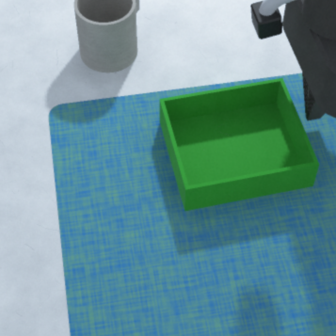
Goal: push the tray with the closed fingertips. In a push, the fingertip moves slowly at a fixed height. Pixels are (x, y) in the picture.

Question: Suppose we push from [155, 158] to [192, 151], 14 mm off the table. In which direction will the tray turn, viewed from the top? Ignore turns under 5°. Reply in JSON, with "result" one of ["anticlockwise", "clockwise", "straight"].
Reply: {"result": "straight"}
